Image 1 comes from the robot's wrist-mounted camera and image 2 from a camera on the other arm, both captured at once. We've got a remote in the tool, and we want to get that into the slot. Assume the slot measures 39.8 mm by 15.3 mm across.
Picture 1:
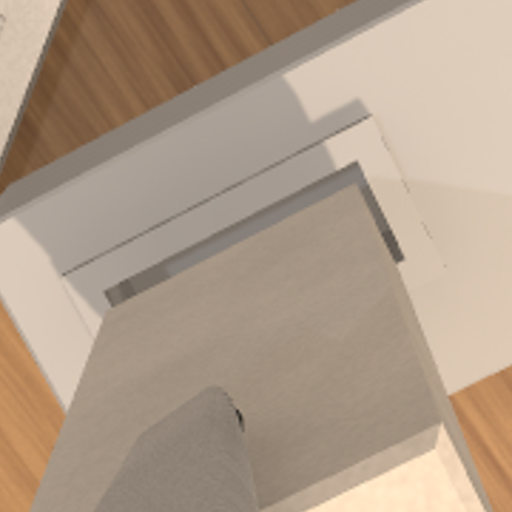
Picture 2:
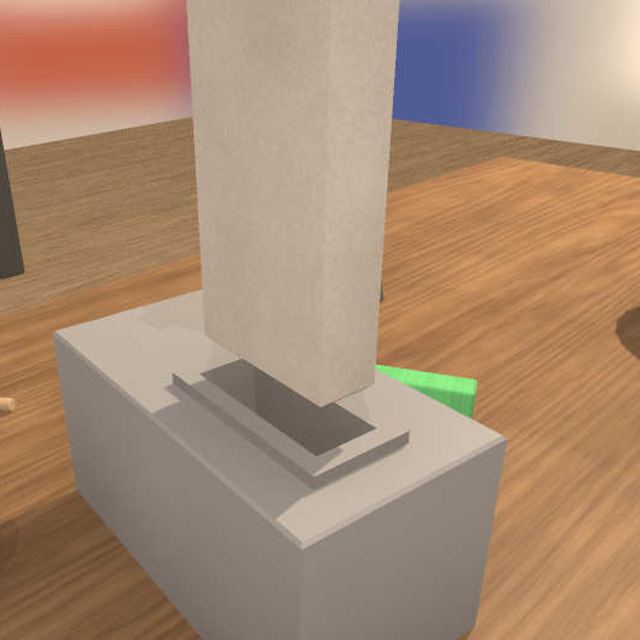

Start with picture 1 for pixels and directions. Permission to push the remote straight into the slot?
Yes. It's lined up and straight, so guide it straight in.
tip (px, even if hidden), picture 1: (252, 289)
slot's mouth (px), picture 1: (253, 275)
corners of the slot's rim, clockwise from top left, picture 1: (102, 291), (357, 160), (405, 259), (154, 385)
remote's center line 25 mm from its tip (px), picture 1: (251, 329)
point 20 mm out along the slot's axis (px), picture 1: (253, 304)
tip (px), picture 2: (283, 362)
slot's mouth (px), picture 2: (281, 399)
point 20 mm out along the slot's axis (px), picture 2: (281, 311)
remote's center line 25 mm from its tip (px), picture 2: (283, 244)
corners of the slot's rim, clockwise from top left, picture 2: (199, 373), (254, 354), (377, 428), (316, 456)
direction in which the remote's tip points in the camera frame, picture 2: [0.03, 0.89, 0.46]
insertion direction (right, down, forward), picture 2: [0.03, 0.89, 0.46]
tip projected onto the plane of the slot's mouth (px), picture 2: (283, 399)
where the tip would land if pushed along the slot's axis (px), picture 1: (252, 277)
